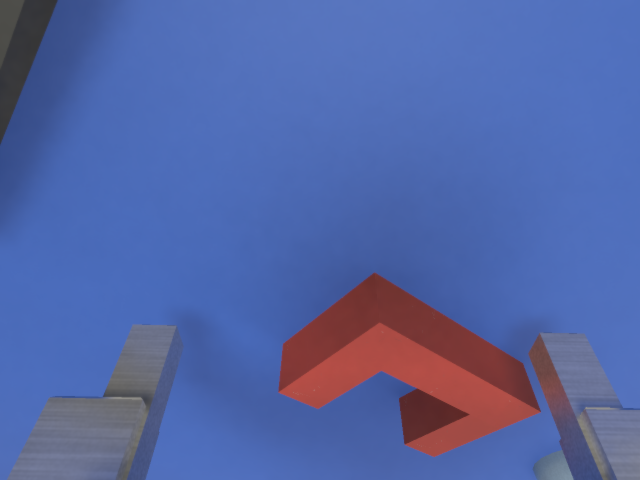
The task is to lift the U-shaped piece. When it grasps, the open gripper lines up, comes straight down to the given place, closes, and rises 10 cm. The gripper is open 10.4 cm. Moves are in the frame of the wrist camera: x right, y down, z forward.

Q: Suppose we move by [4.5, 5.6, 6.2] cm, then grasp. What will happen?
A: The fingers miss it, and close on air.

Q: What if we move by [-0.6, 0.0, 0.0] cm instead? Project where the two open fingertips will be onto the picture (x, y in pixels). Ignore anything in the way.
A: [160, 335] and [513, 342]

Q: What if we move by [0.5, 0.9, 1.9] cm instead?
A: [212, 350] and [519, 357]
